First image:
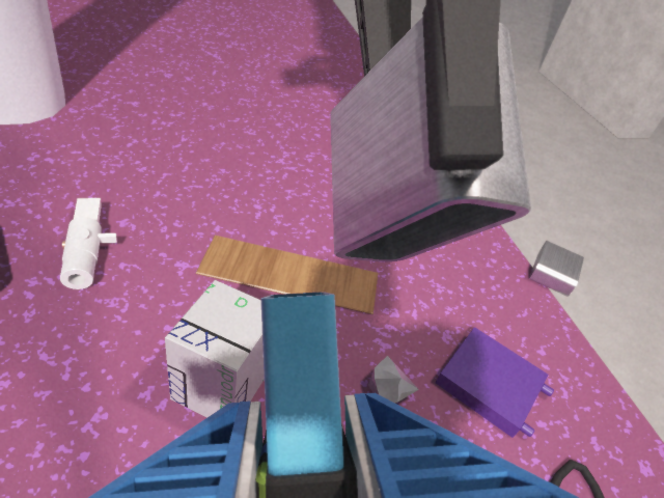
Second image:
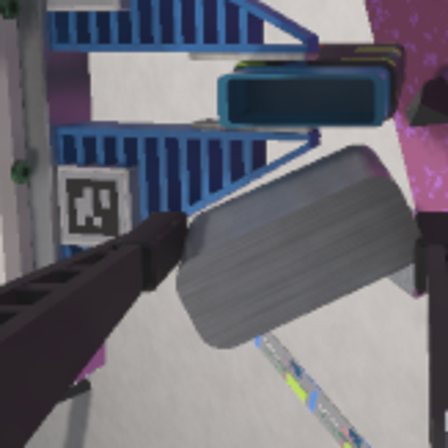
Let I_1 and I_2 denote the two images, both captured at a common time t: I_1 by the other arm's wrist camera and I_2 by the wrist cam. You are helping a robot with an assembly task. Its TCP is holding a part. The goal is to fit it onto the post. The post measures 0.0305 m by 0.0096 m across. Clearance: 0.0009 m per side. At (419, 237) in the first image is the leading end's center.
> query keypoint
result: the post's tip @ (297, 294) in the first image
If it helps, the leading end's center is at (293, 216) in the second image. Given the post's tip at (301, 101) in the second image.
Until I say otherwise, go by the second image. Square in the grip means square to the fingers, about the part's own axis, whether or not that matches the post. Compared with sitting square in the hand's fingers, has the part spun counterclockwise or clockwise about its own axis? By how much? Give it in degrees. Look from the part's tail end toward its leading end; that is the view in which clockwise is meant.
counterclockwise, 23.1 degrees
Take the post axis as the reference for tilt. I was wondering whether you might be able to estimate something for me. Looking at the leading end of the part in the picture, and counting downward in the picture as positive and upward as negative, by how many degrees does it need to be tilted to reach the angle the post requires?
+2.3°
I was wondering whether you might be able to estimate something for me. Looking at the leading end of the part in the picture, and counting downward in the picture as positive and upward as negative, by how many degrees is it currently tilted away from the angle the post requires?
-2.3°
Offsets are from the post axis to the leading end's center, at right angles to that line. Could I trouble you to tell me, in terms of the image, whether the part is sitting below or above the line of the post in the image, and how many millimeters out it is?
Below, 19.7 mm
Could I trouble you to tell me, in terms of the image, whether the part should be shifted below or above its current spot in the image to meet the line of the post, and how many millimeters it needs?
Above, 19.7 mm
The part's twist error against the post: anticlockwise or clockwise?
The twist error is anticlockwise.
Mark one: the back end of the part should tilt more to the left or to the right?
left
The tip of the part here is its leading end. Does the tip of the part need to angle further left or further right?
Further right
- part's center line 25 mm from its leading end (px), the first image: (409, 96)
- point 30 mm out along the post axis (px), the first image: (288, 107)
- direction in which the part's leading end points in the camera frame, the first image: [0.02, 0.97, -0.24]
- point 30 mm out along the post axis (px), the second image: (276, 119)
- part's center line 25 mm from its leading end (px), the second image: (300, 257)
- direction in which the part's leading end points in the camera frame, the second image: [-0.17, -0.20, 0.96]
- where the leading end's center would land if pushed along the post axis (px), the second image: (299, 207)
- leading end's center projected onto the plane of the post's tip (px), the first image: (422, 287)
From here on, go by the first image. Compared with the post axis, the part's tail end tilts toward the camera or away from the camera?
away
